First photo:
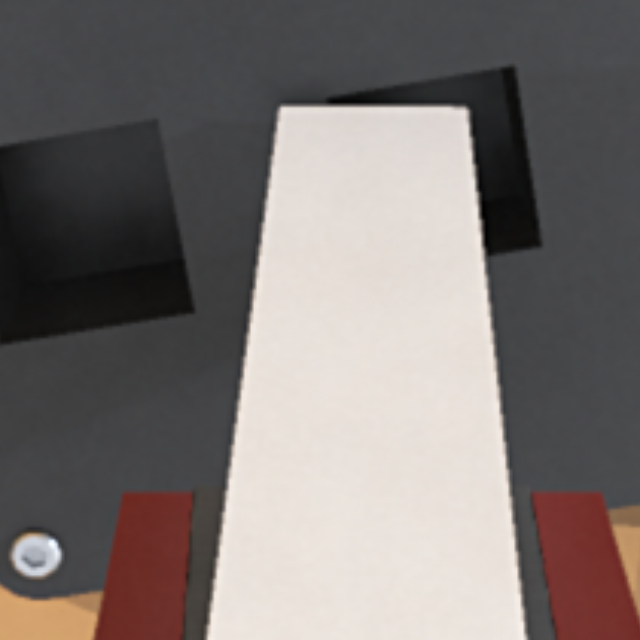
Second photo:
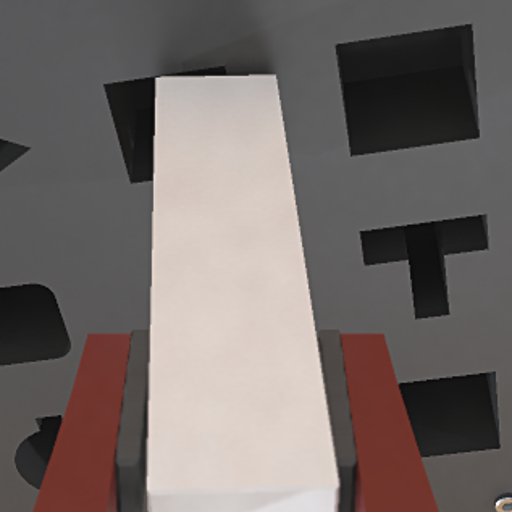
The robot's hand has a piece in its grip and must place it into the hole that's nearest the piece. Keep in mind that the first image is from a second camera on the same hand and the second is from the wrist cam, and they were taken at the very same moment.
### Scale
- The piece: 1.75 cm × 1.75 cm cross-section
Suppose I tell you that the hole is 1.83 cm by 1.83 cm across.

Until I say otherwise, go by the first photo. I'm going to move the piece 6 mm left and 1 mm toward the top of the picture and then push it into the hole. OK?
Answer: Not yet. That move goes the wrong way. Tilt the piece's back end 2° right and 7° toward the top of the picture, pivoting on its tip. Turn it 10° counterclockwise, as seen from its back end. Shift the piece 6 mm right and 1 mm toward the top of the picture. Then slide it straight in.
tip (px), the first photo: (372, 192)
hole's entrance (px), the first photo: (435, 173)
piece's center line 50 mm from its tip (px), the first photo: (369, 438)
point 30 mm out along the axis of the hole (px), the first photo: (458, 256)
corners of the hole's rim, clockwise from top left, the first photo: (326, 97), (515, 64), (543, 247), (357, 278)
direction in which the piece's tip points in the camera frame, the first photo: [0.05, -0.37, 0.93]
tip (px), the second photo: (216, 129)
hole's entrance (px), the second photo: (176, 126)
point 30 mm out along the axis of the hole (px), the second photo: (168, 249)
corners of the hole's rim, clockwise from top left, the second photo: (103, 84), (224, 65), (245, 167), (130, 183)
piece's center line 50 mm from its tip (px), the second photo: (228, 314)
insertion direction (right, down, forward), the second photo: [0.00, -0.67, 0.74]
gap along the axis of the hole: 3 mm
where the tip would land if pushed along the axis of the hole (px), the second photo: (216, 119)
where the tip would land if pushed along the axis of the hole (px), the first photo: (371, 185)
